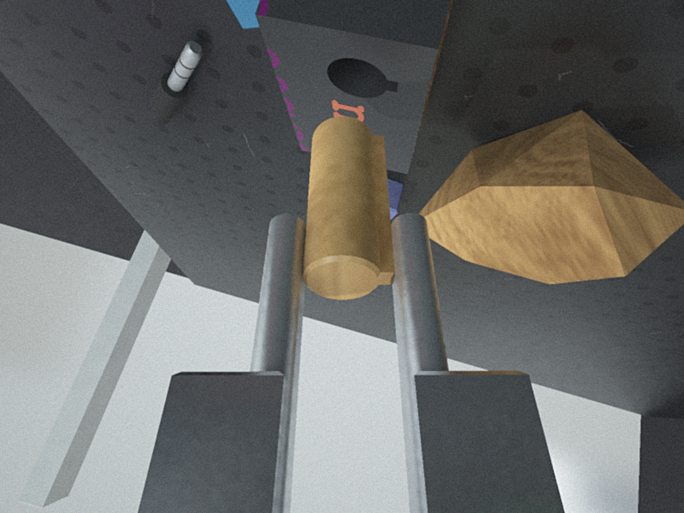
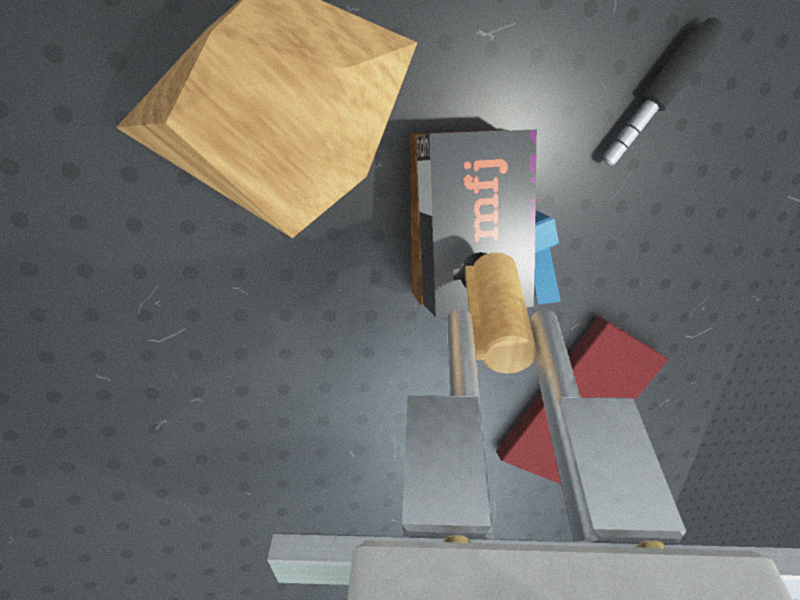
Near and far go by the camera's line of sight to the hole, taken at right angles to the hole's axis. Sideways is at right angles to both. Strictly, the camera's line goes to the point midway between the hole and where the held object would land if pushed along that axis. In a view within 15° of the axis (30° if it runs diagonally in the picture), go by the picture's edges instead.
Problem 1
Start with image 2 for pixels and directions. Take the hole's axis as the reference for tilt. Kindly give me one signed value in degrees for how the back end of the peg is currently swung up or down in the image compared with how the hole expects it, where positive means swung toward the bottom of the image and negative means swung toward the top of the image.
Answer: +29°

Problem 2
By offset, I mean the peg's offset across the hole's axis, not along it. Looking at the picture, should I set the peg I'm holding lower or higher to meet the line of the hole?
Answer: lower

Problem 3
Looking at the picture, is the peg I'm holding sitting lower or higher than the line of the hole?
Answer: higher

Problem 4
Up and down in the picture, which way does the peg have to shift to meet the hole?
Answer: Down

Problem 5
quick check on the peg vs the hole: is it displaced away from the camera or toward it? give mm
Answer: toward the camera, 2.1 mm

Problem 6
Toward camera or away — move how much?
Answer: 2.1 mm away from the camera.

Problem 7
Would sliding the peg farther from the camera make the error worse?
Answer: No
